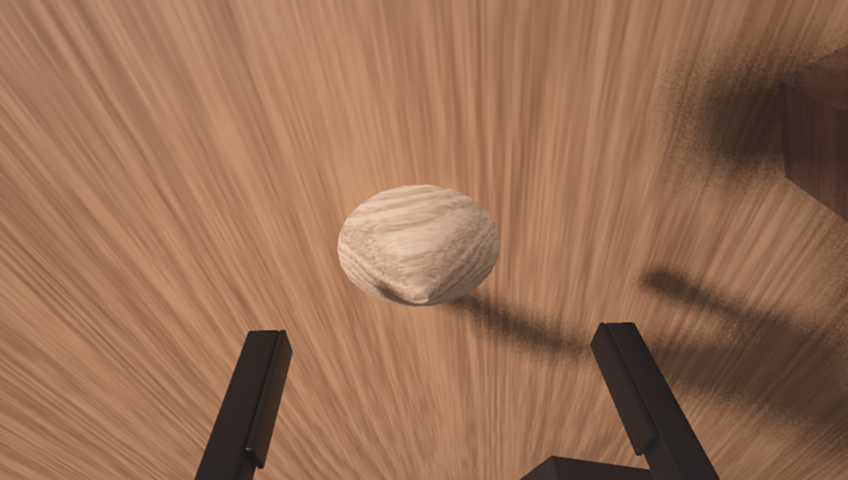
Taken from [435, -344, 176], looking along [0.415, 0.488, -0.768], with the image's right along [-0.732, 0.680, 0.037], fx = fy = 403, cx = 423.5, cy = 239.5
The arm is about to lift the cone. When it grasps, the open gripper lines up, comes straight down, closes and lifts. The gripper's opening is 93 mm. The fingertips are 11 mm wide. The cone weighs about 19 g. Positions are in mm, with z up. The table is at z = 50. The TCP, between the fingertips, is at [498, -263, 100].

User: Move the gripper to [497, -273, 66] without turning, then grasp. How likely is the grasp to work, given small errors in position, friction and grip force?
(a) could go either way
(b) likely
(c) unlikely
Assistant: c
